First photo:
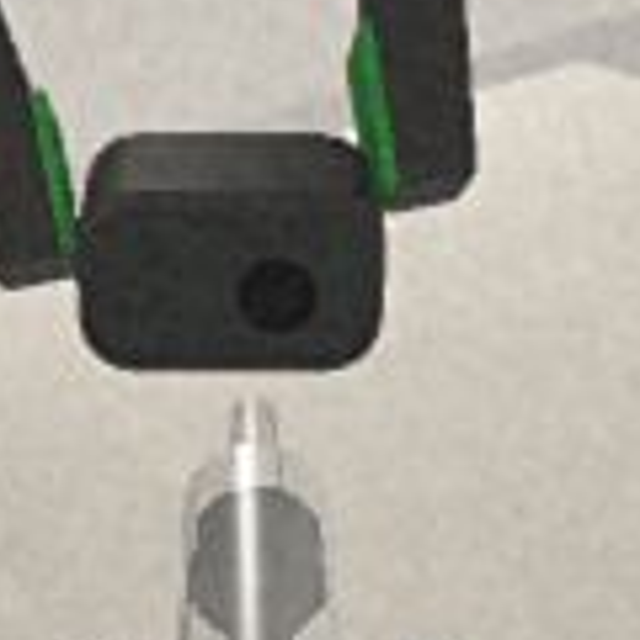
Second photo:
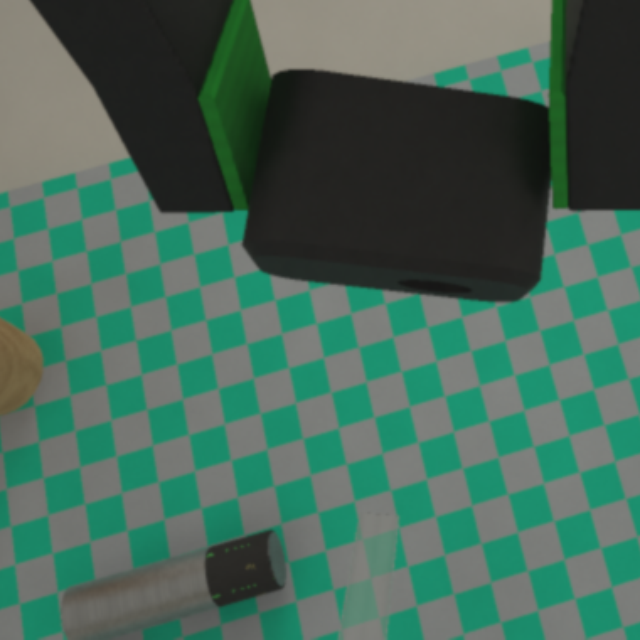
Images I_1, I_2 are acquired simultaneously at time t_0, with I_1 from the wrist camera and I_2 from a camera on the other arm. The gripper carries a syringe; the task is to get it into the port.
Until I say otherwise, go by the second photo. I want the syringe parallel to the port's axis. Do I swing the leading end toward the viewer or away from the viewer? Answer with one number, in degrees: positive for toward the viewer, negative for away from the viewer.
3

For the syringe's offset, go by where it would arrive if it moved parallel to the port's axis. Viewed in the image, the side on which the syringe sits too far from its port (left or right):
Left

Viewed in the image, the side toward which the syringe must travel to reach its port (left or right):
Right

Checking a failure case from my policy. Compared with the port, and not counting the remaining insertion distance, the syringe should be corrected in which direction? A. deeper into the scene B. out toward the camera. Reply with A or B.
B

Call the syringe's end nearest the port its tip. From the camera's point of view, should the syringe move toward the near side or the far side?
Toward the near side.
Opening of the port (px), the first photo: (277, 296)
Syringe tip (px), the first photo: (253, 417)
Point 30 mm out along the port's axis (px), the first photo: (284, 411)
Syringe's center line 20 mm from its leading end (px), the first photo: (256, 502)
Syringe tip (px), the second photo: (379, 514)
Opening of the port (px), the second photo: (435, 286)
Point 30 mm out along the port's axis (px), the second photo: (403, 536)
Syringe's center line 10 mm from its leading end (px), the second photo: (367, 603)
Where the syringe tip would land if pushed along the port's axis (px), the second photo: (410, 285)
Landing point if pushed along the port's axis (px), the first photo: (250, 310)

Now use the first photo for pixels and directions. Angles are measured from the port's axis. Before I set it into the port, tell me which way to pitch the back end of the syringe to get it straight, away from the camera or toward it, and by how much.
Away from the camera by 3°

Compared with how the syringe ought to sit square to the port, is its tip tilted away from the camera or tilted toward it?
Away from the camera

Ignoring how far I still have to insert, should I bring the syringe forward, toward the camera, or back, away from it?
I should bring it forward.

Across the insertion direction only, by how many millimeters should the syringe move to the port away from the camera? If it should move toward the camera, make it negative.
-1.6 mm
